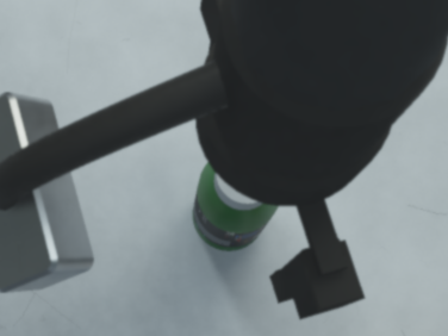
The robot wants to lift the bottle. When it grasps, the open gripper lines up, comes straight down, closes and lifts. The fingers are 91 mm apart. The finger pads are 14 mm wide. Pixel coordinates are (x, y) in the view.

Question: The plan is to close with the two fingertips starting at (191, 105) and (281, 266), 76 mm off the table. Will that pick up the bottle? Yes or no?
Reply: Yes
